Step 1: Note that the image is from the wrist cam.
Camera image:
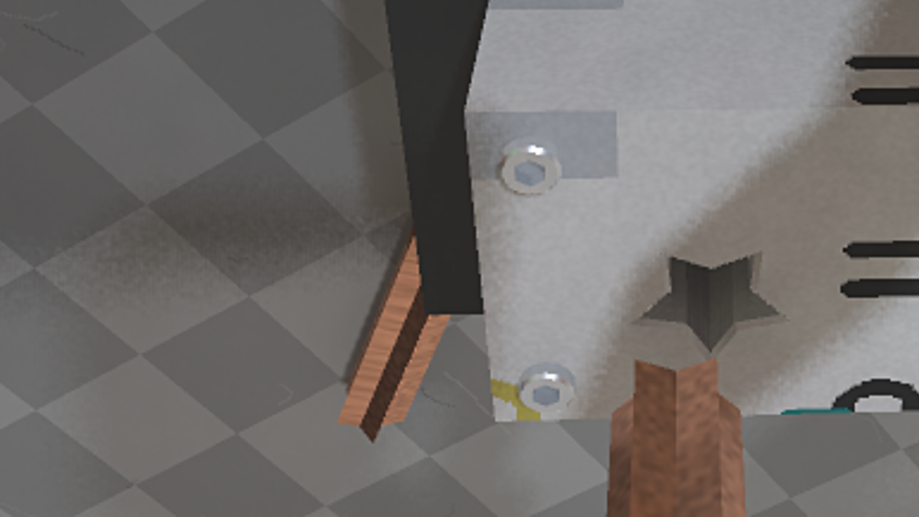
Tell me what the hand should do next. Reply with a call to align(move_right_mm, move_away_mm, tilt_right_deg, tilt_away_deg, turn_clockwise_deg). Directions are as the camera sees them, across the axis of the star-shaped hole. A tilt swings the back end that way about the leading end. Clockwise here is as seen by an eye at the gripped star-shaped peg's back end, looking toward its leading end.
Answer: align(3.4, -4.3, 0, 0, 0)
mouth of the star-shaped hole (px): [710, 303]
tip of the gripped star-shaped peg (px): [676, 397]
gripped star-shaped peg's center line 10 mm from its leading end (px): [676, 492]
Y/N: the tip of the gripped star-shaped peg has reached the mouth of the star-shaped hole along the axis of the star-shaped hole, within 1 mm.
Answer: no
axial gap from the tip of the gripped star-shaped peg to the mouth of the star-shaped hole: 7.2 mm
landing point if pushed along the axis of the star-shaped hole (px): [676, 336]
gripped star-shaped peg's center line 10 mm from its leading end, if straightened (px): [676, 492]
